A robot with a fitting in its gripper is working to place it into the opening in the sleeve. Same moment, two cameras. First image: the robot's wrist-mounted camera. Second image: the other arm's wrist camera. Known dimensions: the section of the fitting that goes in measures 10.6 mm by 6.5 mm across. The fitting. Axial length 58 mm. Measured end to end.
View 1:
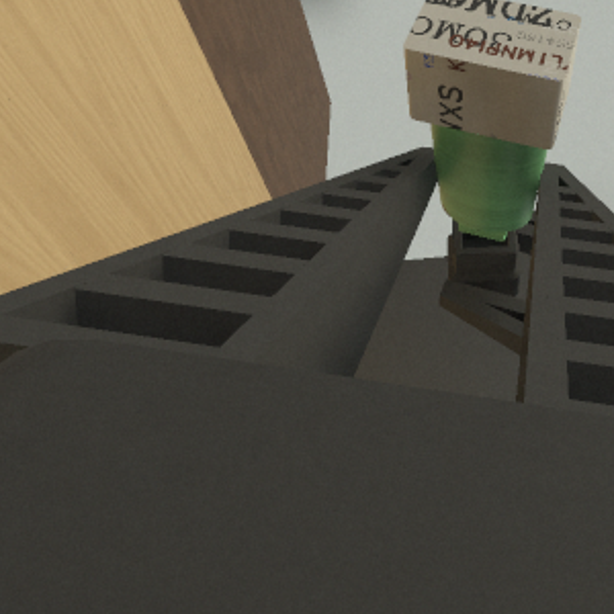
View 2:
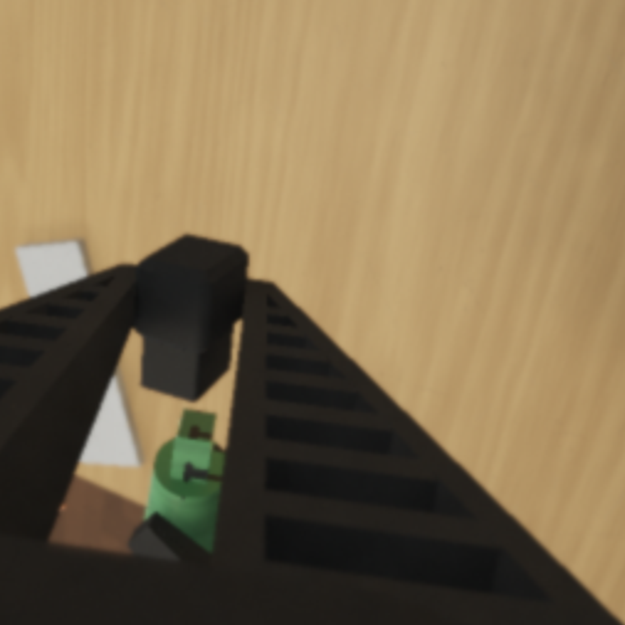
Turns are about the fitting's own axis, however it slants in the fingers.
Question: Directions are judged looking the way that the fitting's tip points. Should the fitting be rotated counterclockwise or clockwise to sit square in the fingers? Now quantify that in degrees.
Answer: 7° counterclockwise
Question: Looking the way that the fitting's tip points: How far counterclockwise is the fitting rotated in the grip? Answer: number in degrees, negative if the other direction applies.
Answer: -7
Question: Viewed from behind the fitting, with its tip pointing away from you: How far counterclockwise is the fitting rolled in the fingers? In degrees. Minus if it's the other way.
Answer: -7
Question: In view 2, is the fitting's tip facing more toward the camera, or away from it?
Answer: Toward
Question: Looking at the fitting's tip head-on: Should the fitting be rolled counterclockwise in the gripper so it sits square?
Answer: No
